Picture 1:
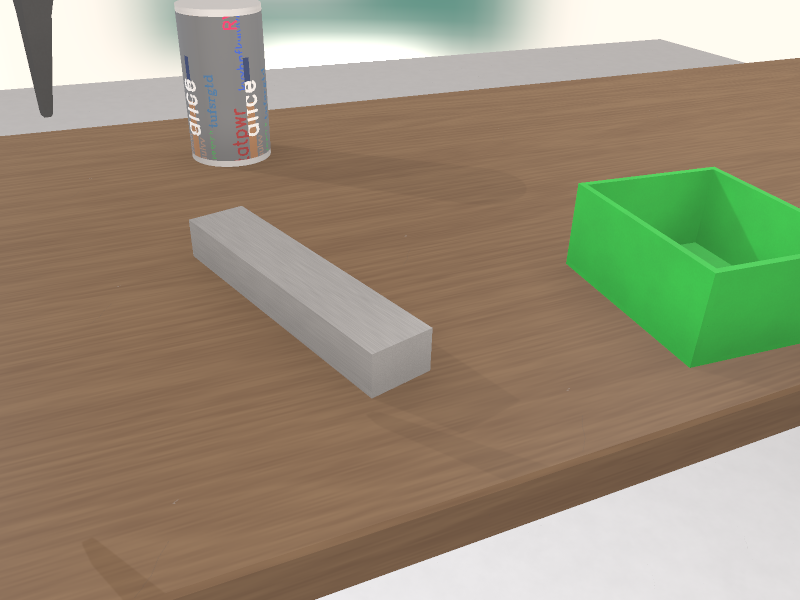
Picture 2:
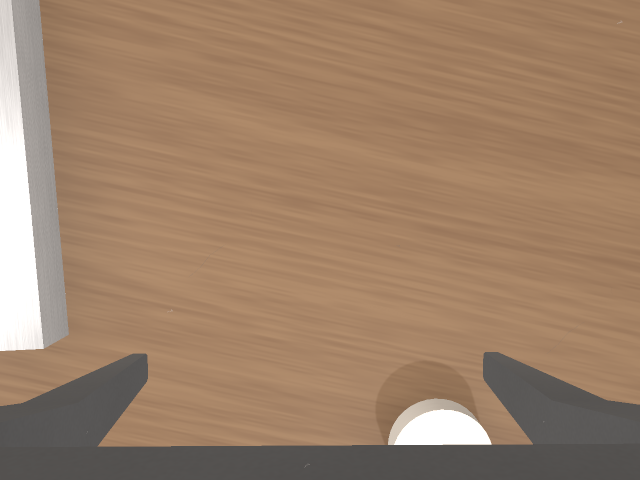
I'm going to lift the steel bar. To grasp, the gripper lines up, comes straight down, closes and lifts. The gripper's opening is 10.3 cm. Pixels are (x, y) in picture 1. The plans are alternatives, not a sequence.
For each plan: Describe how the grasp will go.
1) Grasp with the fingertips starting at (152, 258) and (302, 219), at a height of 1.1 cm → It swings in the fingers, since they grip too far from its center of mass.
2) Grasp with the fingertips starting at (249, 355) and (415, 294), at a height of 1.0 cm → It swings in the fingers, since they grip too far from its center of mass.
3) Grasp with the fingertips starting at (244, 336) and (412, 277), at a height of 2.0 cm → It swings in the fingers, since they grip too far from its center of mass.
